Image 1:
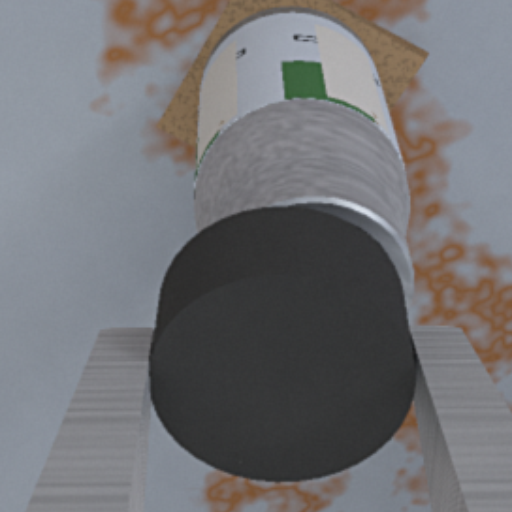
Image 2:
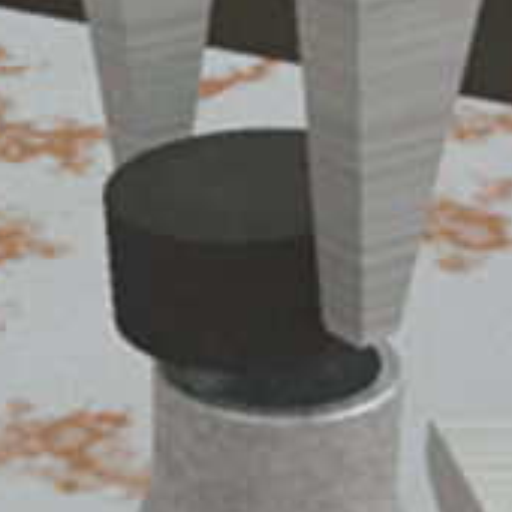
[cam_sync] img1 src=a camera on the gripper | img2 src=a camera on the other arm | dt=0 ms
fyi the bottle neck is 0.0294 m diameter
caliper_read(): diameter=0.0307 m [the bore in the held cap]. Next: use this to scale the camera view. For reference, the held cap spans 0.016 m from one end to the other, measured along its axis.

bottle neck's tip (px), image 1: [311, 291]
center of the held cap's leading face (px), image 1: [281, 310]
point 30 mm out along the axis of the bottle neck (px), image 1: [325, 421]
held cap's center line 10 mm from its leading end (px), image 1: [281, 355]
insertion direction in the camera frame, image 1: [-0.03, -0.54, 0.84]
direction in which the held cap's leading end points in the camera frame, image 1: [0.01, -0.59, 0.81]
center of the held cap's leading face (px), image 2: [256, 307]
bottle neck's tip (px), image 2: [277, 359]
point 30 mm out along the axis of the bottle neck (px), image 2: [286, 116]
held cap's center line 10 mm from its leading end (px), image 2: [252, 230]
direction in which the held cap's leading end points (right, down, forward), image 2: [0.11, 0.87, 0.47]
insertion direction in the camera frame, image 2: [0.04, 0.88, 0.47]
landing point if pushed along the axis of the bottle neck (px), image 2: [255, 346]
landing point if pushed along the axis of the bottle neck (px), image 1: [280, 291]

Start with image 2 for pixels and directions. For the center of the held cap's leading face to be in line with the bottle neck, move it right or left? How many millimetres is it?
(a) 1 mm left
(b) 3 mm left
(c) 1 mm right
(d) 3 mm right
d

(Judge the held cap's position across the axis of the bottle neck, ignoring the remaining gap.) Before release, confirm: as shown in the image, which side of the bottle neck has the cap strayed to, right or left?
Left

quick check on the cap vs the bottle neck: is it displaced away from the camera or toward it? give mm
away from the camera, 3 mm

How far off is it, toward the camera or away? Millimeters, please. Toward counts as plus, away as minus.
-3 mm

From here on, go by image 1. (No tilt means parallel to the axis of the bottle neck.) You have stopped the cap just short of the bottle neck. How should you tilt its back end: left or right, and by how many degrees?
Right, 2.2°

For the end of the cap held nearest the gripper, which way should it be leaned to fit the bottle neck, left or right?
right
